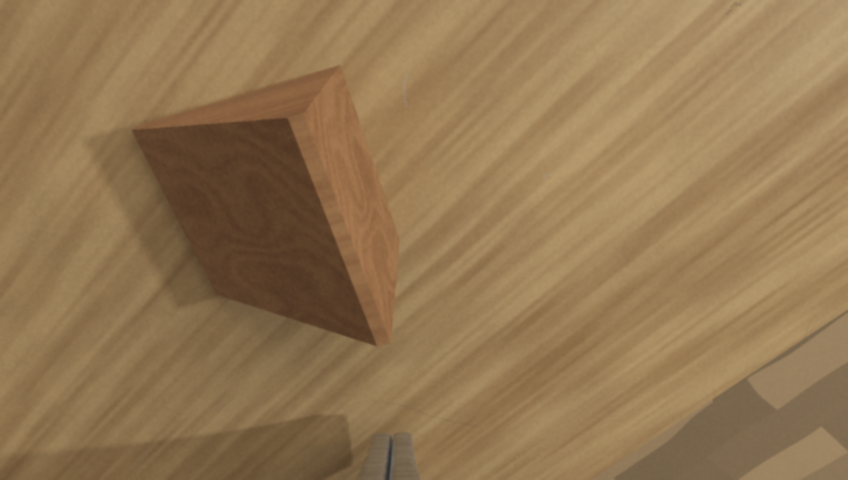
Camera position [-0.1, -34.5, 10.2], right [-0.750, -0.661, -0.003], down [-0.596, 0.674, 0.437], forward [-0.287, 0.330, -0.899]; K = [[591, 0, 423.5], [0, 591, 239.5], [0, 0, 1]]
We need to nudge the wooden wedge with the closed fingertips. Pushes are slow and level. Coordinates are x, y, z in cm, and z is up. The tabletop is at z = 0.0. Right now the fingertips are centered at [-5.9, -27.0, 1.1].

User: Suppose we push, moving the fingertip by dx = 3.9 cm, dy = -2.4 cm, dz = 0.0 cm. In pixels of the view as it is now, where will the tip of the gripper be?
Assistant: [311, 274]

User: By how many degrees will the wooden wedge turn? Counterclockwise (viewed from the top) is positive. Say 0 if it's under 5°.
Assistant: 0
